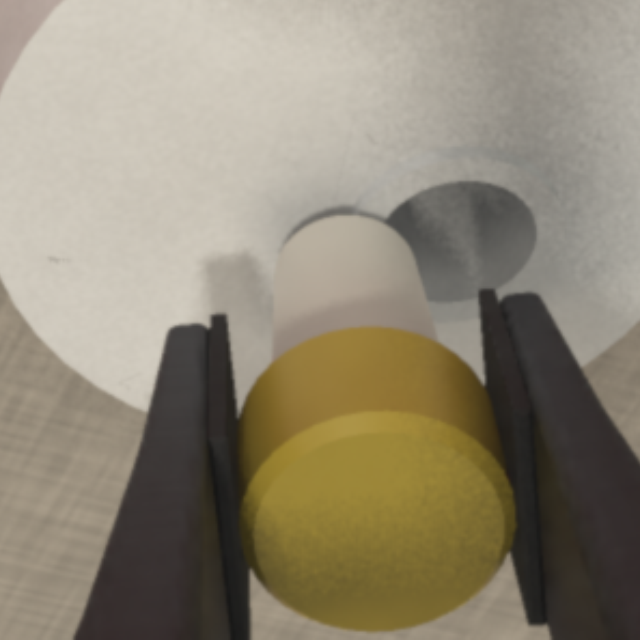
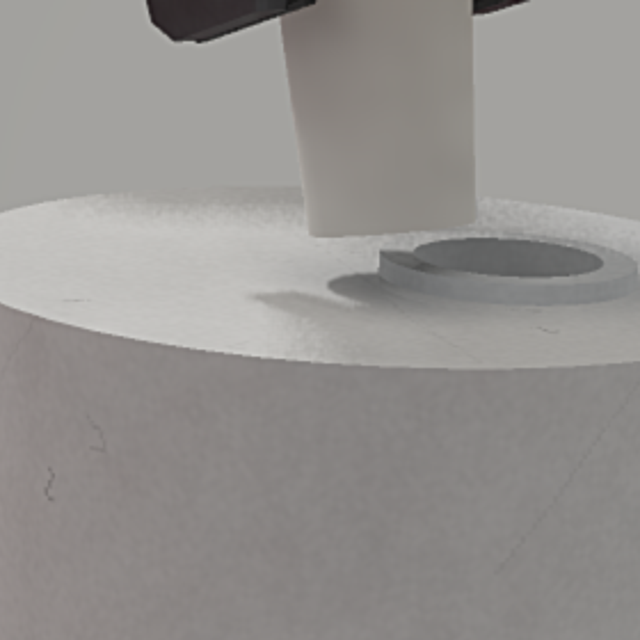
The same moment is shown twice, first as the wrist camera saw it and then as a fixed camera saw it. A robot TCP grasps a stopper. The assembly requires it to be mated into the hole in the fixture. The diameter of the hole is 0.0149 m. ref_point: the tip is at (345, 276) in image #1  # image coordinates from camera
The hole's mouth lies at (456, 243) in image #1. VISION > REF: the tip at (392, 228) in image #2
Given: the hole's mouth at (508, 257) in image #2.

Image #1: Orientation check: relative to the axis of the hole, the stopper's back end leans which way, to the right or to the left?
Left
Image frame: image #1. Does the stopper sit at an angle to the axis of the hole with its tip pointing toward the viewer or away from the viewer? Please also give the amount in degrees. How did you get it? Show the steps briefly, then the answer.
If it were straight, the stopper would be seen about 46° from end-on
It's seen about 35° from end-on
Its back end leans 46 - 35 = 11° toward the viewer, so its tip points away from the viewer
So: 11° away
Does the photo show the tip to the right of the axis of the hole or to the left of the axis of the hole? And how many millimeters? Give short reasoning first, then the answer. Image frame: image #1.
Tip at (345, 276), hole at (456, 243)
Gap along the axis ≈ 2.7 mm
Pushed straight in, it lands at (341, 254)
Its miss has a component of 114.6 px to the left
Scale that way ≈ 10.98 px/mm
Offset = 114.6 / 10.98 = 10.4 mm
So: 10.4 mm left
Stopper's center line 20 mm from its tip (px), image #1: (365, 428)
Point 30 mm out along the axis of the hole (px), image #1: (534, 524)
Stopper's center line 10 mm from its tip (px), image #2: (382, 94)
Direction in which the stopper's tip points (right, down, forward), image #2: [0.08, 0.97, 0.24]
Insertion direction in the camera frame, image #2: [-0.05, 0.93, 0.37]
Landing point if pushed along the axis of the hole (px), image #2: (390, 264)
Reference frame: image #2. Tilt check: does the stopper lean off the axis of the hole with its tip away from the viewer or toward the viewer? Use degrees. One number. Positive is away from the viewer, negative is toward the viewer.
-7
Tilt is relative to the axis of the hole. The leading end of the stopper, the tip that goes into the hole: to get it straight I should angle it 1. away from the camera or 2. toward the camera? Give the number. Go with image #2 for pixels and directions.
1
